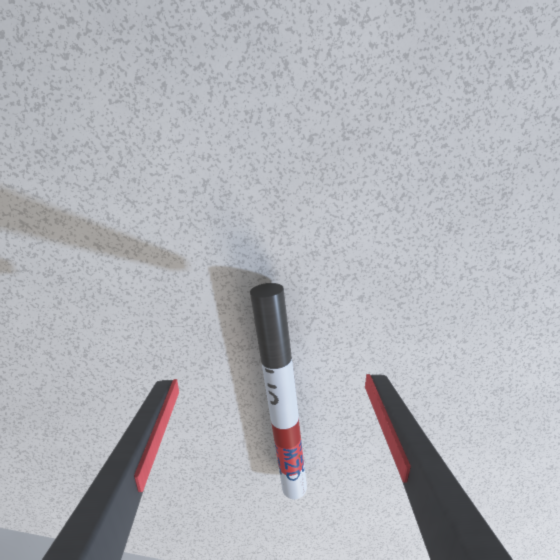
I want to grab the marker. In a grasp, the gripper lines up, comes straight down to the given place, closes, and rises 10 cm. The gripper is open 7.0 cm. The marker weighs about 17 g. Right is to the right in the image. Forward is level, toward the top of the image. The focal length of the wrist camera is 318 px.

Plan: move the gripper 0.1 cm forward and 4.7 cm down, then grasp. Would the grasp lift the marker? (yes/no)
yes
